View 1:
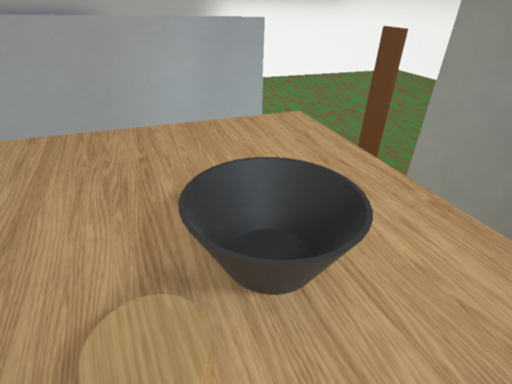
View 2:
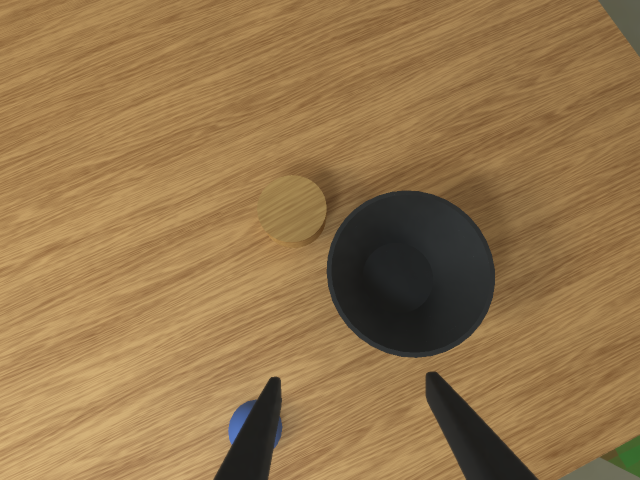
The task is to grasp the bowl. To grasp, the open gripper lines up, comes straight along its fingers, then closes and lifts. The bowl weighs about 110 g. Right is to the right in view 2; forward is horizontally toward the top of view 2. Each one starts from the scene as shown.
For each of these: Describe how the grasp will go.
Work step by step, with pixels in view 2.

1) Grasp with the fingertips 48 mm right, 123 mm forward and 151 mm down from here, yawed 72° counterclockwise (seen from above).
Open fingertips: [386, 231] and [403, 169]
Their height above the table: 28 mm
Way in: clear.
The fingers overlap it by 30 mm from their tips.
Width at the pads: 21 mm
Once gripped, the pads press on it about 20° from head-on.
Weight: about 110 g
Center of mass: [402, 274]
That's more twist than the pads can resist.
Answer: It swings in the fingers, since they grip too far from its center of mass.

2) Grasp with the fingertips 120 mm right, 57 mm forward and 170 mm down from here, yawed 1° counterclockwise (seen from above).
Open fingertips: [445, 282] and [510, 279]
Their height above the table: 8 mm
Way in: a finger hits the bowl at [455, 298].
Answer: A finger hits the bowl on the way in.
